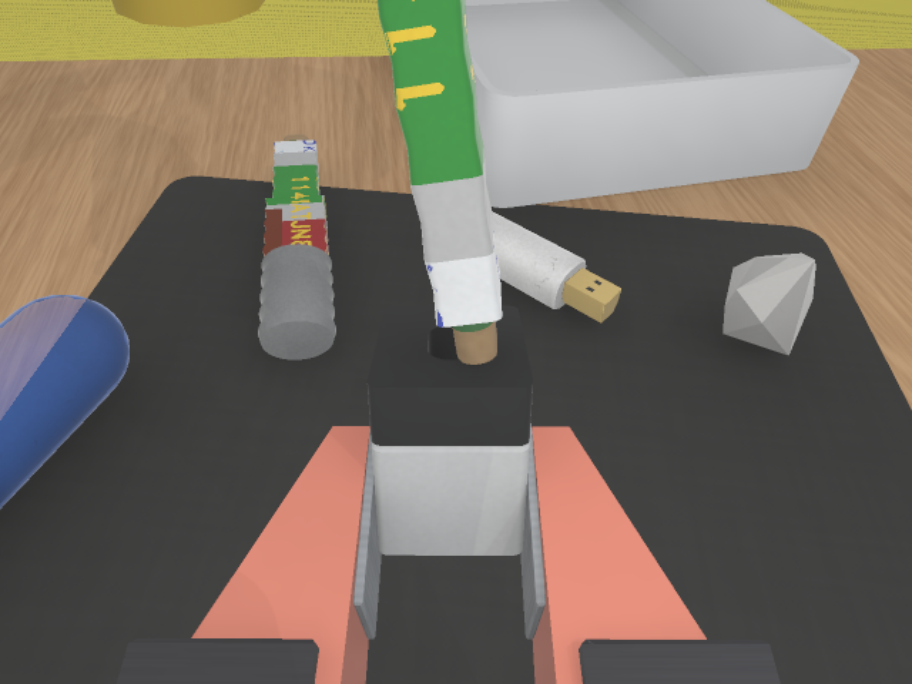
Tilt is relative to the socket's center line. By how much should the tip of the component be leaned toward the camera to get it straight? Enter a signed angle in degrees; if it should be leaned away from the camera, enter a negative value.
2°

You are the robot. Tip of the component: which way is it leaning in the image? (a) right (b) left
a

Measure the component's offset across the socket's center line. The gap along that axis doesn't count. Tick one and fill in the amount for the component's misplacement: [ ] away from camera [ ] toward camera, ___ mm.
Toward camera, 2.8 mm

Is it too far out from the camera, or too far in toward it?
Too far in toward the camera, 2.8 mm.

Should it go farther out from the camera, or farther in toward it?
Farther out from the camera, 2.8 mm.

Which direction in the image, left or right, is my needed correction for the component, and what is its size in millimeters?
Left, 3.1 mm

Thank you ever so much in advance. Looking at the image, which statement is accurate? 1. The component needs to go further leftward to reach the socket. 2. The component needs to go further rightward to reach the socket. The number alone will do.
1

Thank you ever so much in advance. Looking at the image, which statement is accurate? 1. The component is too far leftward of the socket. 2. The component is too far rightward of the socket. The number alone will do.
2
